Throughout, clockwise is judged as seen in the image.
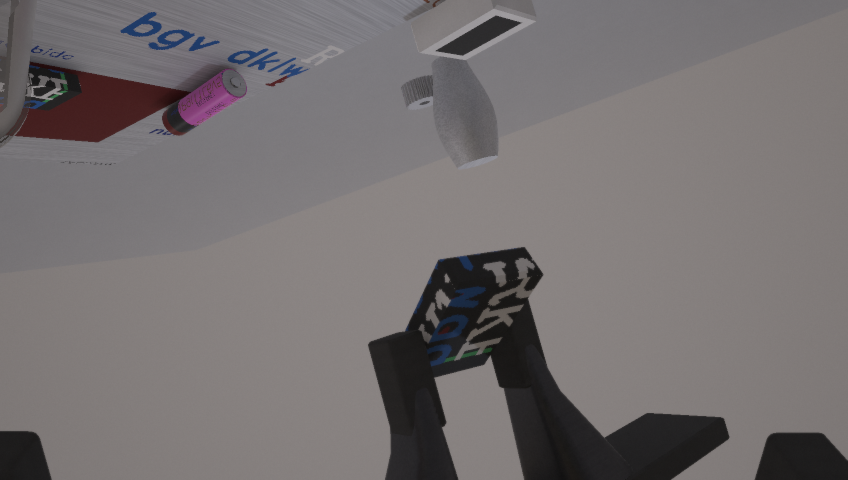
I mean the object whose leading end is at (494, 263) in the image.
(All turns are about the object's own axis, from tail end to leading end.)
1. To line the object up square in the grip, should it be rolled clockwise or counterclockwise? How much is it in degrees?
7 deg counterclockwise

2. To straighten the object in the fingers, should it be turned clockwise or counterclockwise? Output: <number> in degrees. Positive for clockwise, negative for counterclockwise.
-7
